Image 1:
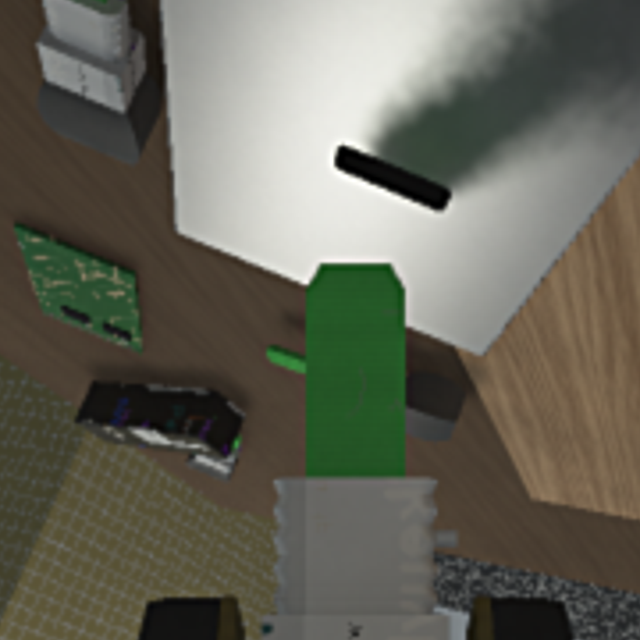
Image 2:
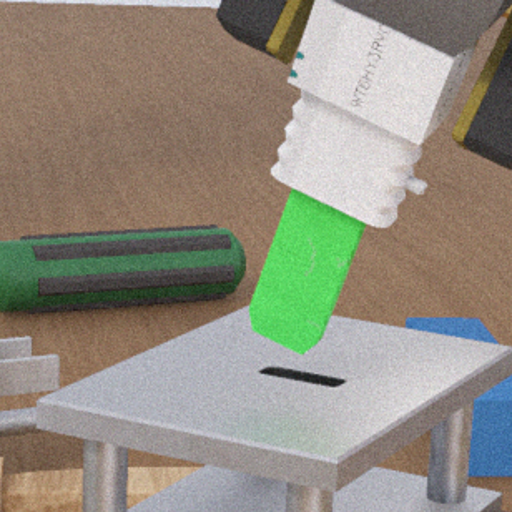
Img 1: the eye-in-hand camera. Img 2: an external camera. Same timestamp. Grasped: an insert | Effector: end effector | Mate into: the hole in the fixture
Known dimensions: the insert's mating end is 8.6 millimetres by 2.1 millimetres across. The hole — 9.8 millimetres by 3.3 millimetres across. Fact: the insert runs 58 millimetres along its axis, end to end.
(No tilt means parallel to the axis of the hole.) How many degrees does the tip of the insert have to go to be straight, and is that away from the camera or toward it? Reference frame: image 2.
16°, toward the camera
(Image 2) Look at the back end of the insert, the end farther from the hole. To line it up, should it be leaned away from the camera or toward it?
Away
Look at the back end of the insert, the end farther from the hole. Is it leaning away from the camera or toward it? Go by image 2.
Toward it
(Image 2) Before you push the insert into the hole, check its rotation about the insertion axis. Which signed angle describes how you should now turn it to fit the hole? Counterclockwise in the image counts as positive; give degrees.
-8°
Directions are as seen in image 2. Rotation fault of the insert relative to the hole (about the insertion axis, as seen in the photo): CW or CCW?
CCW
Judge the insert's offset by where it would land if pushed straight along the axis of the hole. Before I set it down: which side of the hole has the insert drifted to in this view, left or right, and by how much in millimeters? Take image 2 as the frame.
Left, 3 millimeters
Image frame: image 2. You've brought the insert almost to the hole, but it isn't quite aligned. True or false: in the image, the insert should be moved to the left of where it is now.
False
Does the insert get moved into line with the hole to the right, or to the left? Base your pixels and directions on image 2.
right
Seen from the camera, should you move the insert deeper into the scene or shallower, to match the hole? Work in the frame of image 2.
Deeper
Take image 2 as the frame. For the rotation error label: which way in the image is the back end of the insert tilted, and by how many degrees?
Right, 15°
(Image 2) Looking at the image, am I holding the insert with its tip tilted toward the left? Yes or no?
Yes
